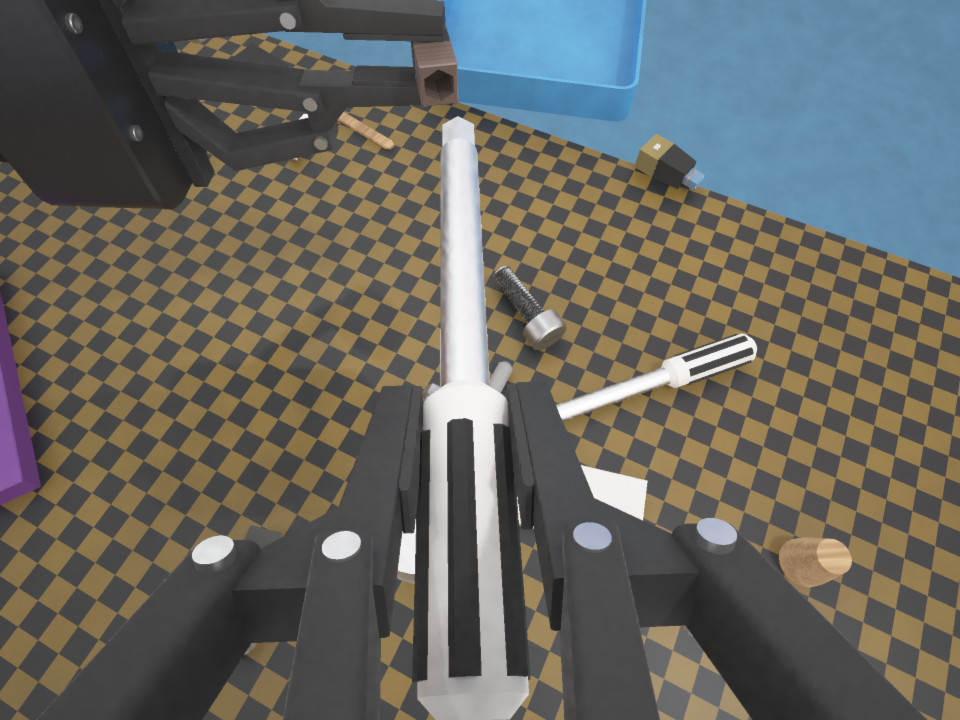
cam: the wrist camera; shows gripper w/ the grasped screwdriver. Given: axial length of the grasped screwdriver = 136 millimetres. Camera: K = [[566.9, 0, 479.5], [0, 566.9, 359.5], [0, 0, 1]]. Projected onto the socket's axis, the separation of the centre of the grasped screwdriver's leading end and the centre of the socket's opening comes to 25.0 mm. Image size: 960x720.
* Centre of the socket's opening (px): [439, 85]
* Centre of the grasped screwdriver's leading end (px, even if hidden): [458, 131]
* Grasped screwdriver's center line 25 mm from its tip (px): [459, 192]
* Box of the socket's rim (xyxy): [424, 70, 454, 100]
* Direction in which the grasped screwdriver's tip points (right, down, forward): [-0.04, -0.84, 0.55]
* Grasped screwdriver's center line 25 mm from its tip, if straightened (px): [475, 191]
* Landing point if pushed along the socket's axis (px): [444, 80]

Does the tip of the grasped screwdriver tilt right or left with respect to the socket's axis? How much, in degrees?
8.6° right

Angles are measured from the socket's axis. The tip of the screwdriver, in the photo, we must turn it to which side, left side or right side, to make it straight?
left

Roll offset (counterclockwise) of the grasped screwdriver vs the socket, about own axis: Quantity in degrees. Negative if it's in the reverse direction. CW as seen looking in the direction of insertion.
0.0

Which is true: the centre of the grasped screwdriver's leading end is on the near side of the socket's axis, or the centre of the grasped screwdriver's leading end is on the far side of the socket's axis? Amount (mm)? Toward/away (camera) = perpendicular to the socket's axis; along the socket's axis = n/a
1 mm to the near side

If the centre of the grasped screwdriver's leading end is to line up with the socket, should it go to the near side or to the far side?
Far side
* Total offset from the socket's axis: 2 mm
